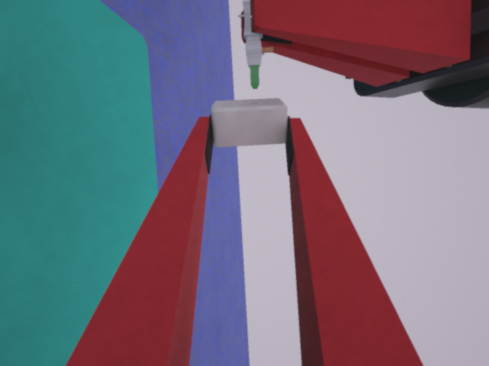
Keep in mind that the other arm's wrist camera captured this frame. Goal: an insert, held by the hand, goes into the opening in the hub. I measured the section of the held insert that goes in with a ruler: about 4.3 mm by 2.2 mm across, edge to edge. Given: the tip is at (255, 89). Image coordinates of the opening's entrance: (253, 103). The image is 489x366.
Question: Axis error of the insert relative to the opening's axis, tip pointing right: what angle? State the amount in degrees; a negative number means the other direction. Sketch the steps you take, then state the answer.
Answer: Tip at (255, 89)
20 mm back along its center line: (253, 46)
If it were straight, that would be at (254, 43)
The difference has a component of 0.8 px left
At about 2.12 px/mm, that's 0.8 / 2.12 = 0.4 mm
Its back end leans asin(0.4 / 20) = 1° that way, so its tip points right
Answer: +1

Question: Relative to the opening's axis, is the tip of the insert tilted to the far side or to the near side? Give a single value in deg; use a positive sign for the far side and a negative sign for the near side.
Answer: -22
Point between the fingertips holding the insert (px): (247, 18)
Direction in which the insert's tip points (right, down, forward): [0.04, 1.00, 0.09]
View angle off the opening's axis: 78°
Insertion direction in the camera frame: [0.03, 0.89, 0.45]
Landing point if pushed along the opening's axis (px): (255, 104)
